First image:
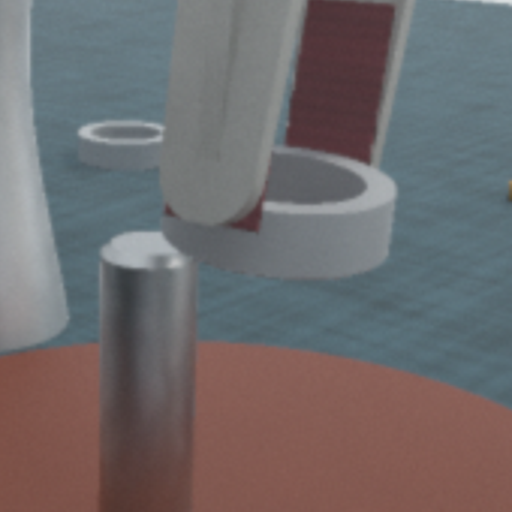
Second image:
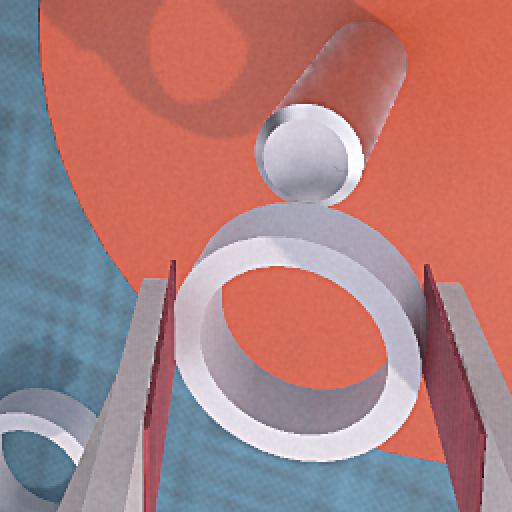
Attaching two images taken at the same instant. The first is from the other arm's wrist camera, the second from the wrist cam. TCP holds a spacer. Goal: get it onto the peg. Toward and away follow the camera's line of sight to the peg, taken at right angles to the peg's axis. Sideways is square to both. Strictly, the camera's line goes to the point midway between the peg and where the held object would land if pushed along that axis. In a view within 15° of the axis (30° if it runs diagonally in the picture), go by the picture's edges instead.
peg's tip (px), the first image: (150, 242)
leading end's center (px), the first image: (273, 238)
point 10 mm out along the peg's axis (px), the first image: (151, 175)
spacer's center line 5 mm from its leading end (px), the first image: (277, 204)
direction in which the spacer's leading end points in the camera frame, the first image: [-0.07, 0.95, 0.32]
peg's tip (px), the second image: (305, 160)
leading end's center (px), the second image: (308, 310)
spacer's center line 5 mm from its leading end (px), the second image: (299, 333)
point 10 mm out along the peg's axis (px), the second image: (287, 191)
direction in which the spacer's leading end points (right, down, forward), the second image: [0.27, -0.28, 0.92]
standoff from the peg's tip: 3.6 mm
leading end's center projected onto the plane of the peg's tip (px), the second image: (314, 297)
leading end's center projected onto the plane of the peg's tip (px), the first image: (272, 264)
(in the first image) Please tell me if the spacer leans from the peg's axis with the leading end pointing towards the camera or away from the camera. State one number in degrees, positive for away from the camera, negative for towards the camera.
+2
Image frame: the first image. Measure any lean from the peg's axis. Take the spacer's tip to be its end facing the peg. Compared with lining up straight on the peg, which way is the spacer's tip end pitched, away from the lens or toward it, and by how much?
Away from the lens, 2°
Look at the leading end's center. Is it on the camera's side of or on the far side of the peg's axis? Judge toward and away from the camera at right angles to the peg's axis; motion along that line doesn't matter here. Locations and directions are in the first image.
camera's side
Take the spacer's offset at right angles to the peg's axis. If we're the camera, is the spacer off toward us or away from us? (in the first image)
toward us
